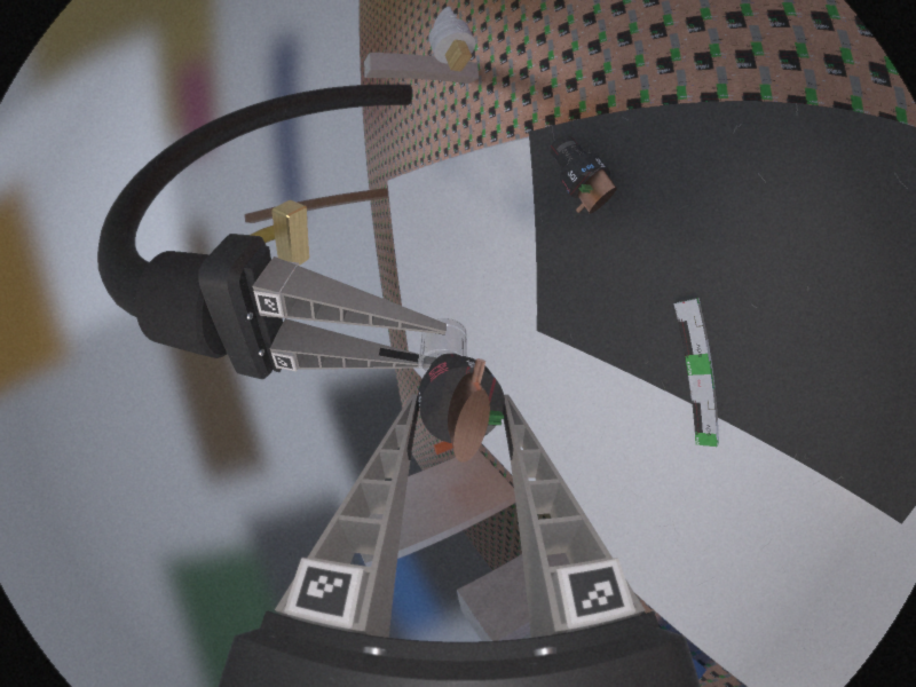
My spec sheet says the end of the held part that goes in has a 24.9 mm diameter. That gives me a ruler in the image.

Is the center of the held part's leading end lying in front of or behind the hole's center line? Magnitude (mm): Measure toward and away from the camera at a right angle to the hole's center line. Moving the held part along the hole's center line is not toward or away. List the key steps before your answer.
Tip at (449, 372), hole at (442, 365)
Gap along the axis ≈ 7.7 mm
Pushed straight in, it lands at (449, 362)
Its miss has a component of 3.1 px toward the viewer
Scale that way ≈ 1.02 px/mm
Offset = 3.1 / 1.02 = 3.0 mm
Answer: 3.0 mm in front
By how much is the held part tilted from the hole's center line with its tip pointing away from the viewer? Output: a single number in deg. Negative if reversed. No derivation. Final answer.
+34
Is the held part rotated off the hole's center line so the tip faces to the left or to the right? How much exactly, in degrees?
8 deg left
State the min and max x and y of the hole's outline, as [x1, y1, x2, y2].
[421, 351, 463, 377]
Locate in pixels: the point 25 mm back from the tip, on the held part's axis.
(456, 389)
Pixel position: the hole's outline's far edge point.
(442, 377)
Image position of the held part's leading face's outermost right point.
(469, 372)
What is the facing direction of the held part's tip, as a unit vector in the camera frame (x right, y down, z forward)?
[-0.16, -0.26, 0.95]
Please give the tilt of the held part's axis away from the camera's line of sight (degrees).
22
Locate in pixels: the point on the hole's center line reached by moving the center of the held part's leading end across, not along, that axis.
(442, 375)
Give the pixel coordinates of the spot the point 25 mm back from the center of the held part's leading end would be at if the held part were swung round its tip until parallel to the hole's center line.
(448, 410)
